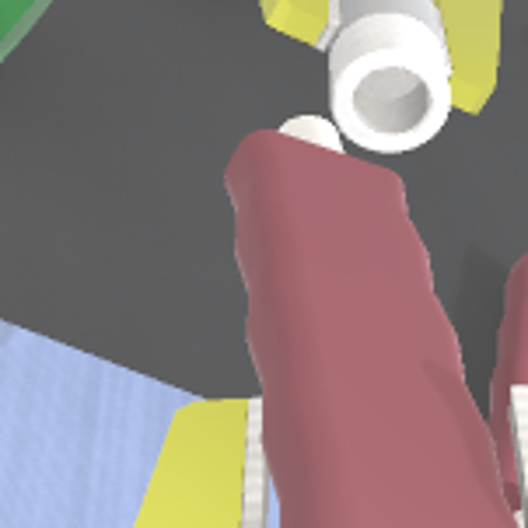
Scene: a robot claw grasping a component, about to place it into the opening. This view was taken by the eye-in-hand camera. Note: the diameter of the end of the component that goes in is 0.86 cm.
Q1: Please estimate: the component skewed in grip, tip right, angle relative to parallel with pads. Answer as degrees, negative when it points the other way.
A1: -9

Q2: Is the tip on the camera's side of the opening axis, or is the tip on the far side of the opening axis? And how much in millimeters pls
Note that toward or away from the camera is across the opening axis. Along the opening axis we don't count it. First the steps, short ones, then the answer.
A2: Tip at (305, 142), opening at (390, 103)
Gap along the axis ≈ 0.7 mm
Pushed straight in, it lands at (305, 139)
Its miss has a component of 31.7 px away from the camera
Scale that way ≈ 6.69 px/mm
Offset = 31.7 / 6.69 = 4.7 mm
=> 4.7 mm to the far side

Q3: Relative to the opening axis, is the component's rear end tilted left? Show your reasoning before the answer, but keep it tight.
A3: Tip at (305, 142)
50 mm back along its center line: (375, 425)
If it were straight, that would be at (304, 430)
The difference has a component of 70.8 px right
At about 10.65 px/mm, that's 70.8 / 10.65 = 6.6 mm
Its rear end leans asin(6.6 / 50) = 8° that way, so its tip points left
=> no

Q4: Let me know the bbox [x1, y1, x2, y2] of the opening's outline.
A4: [352, 70, 429, 136]

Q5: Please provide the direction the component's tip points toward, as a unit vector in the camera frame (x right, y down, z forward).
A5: [-0.16, -0.52, 0.84]
